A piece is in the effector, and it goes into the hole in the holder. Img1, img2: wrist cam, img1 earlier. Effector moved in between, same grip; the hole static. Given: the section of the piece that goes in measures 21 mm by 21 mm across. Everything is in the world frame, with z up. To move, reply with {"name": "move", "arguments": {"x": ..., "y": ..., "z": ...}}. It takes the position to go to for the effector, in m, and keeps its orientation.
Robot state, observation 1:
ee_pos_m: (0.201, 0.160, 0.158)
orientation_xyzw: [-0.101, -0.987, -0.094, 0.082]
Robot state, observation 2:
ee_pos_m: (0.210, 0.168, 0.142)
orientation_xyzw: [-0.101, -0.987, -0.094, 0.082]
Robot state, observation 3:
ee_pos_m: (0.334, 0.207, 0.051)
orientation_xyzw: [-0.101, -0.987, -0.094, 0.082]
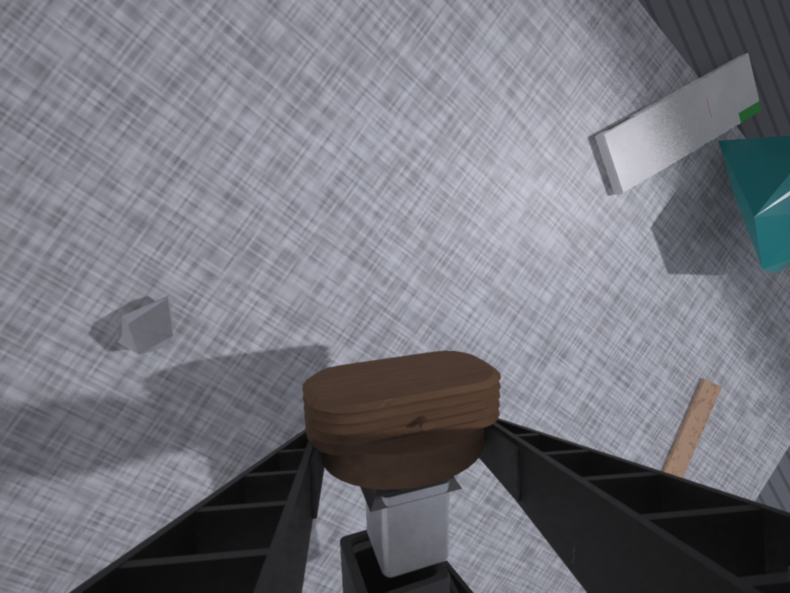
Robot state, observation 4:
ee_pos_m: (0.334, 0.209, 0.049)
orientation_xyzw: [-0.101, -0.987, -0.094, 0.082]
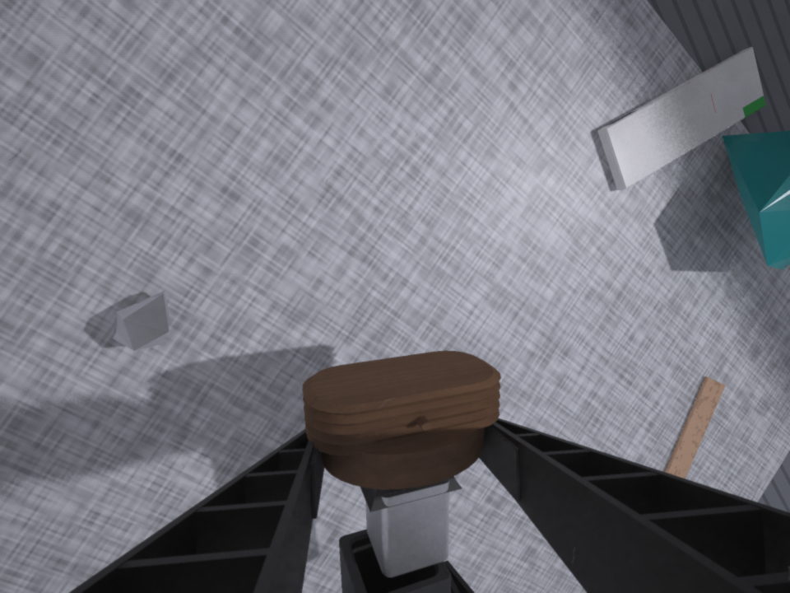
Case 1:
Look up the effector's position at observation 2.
(0.210, 0.168, 0.142)

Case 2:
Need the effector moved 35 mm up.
{"name": "move", "arguments": {"x": 0.334, "y": 0.209, "z": 0.084}}

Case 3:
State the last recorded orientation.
[-0.101, -0.987, -0.094, 0.082]
